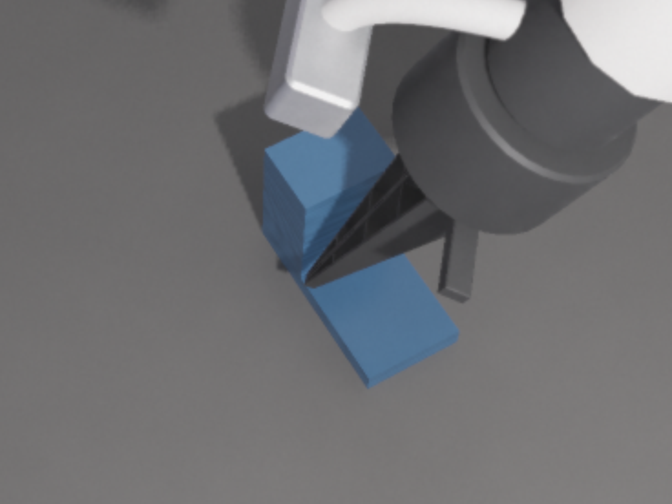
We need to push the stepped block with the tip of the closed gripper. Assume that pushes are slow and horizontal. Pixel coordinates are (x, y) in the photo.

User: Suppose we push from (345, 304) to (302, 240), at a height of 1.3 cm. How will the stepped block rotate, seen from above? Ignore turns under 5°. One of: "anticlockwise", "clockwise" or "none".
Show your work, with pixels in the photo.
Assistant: In the photo, it goes mostly up.
The center of mass is at (338, 220). Projected to the push's height, it's at (336, 238).
The push's line passes left of the center of mass.
Pushing up, left of the center of mass, turns it clockwise.
Answer: clockwise
